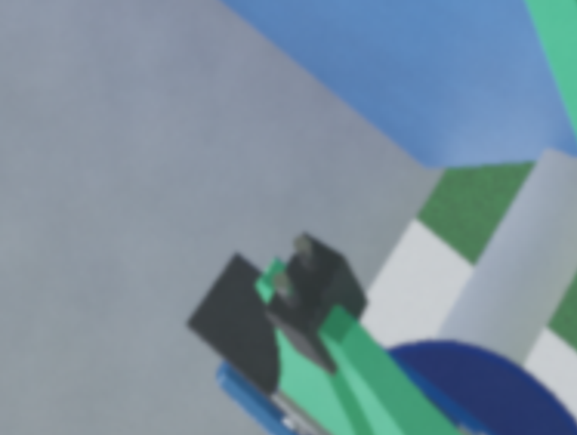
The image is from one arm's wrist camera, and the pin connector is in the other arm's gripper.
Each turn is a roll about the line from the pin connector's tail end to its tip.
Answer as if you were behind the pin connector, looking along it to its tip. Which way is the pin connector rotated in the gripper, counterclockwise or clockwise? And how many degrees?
clockwise, 7°
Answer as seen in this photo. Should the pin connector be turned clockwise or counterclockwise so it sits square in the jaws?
clockwise
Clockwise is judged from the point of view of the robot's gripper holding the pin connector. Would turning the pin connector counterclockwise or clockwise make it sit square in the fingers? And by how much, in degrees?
counterclockwise, 7°
